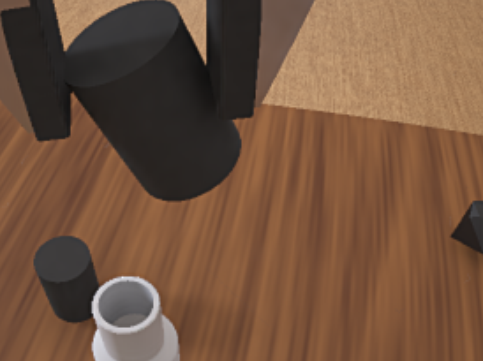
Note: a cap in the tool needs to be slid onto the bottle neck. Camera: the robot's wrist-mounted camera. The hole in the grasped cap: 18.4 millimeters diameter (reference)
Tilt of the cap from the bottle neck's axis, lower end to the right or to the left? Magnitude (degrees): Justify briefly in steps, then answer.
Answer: Lower end at (189, 157)
20 mm back along its center line: (143, 82)
If it were straight, that would be at (185, 69)
The difference has a component of 42.5 px to the left
At about 5.96 px/mm, that's 42.5 / 5.96 = 7.1 mm
Its top leans asin(7.1 / 20) = 21° that way, so its lower end points to the right
Answer: 21 degrees right

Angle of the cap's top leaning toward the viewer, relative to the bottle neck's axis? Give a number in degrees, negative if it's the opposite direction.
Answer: 1

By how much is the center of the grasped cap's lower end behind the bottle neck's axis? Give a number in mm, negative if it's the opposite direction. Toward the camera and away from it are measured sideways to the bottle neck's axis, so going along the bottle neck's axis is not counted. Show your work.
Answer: Lower end at (189, 157), bottle neck at (125, 303)
Gap along the axis ≈ 43.6 mm
Pushed straight on, it lands at (193, 283)
Its miss has a component of 11.9 px away from the viewer
Scale that way ≈ 3.32 px/mm
Offset = 11.9 / 3.32 = 3.6 mm
Answer: 3.6

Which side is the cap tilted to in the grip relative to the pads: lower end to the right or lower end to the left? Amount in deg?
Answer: 21 degrees right
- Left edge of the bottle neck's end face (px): (92, 307)
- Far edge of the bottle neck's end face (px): (123, 275)
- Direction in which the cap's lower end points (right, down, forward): [0.43, 0.62, 0.66]
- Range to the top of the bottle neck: 13.3 cm
